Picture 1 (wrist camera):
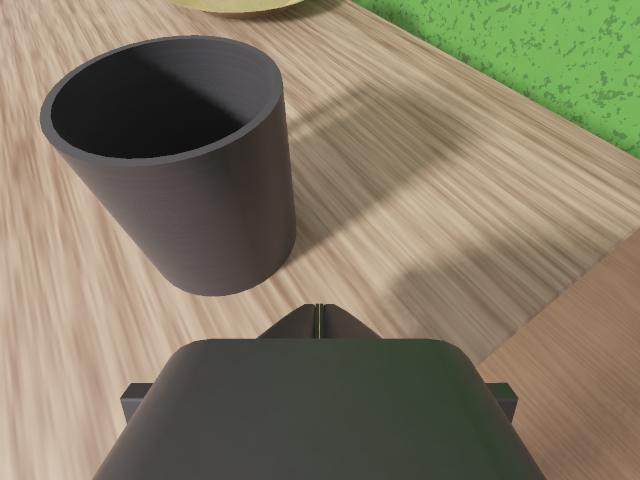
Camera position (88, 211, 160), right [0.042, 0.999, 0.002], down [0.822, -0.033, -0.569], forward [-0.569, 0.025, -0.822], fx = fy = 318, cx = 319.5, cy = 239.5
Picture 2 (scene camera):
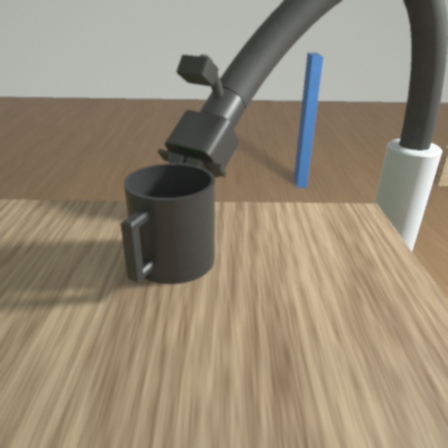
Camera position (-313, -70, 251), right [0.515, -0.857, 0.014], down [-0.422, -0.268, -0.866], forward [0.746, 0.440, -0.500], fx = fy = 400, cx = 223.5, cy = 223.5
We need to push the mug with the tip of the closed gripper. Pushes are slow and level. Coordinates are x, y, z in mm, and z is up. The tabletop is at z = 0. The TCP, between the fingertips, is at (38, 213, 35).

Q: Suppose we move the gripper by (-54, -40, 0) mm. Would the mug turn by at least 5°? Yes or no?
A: No
